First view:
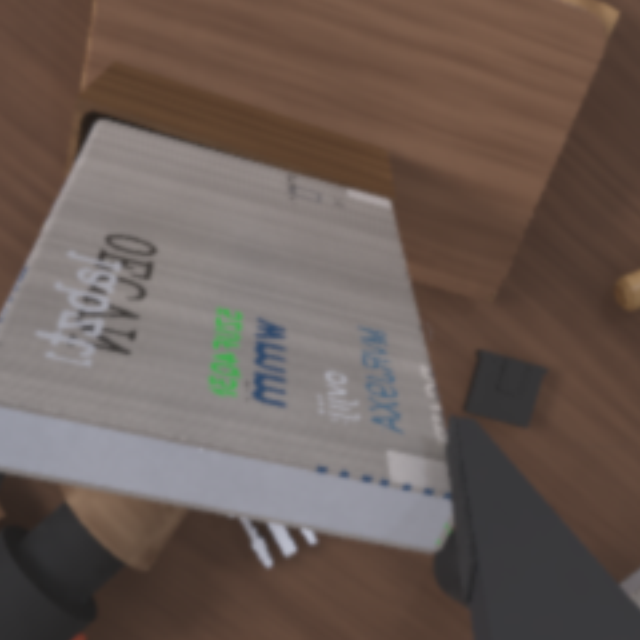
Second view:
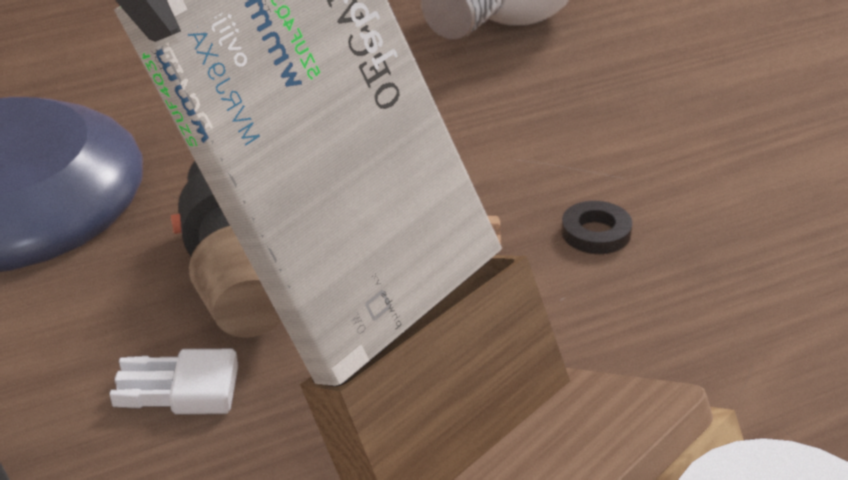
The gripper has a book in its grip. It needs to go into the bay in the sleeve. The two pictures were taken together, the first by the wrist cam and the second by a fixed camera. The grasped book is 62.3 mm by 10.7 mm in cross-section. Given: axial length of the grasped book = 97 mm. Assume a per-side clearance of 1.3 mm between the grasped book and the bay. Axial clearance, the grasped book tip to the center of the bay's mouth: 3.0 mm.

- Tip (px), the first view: (244, 185)
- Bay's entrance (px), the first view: (231, 186)
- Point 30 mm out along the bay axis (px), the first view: (216, 236)
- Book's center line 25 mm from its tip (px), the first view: (240, 236)
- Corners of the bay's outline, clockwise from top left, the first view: (82, 107), (386, 202), (366, 259), (73, 170)
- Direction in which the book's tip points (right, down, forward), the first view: [-0.06, -0.61, 0.79]
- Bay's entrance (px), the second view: (418, 317)
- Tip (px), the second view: (412, 312)
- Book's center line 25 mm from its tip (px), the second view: (369, 225)
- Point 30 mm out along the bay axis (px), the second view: (376, 210)
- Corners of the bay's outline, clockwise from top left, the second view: (307, 381), (483, 257), (519, 258), (341, 387)
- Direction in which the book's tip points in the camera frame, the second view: [0.42, 0.86, 0.30]
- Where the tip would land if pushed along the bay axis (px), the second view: (416, 323)
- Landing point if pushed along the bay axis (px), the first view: (245, 181)

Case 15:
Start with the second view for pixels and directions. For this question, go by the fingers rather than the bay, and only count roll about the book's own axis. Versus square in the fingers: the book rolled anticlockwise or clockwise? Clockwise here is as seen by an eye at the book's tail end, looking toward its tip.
Clockwise

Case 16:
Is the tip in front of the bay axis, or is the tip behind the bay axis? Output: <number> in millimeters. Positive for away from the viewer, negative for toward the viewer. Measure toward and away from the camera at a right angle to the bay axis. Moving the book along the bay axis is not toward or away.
-3.2

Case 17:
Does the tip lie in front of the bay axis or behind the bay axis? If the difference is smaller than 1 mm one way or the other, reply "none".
In front

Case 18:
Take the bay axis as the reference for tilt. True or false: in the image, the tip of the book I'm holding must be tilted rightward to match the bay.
False

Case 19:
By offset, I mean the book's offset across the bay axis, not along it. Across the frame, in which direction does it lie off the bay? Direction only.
left

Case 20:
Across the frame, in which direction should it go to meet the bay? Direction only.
right

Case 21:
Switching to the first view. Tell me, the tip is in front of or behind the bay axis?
In front
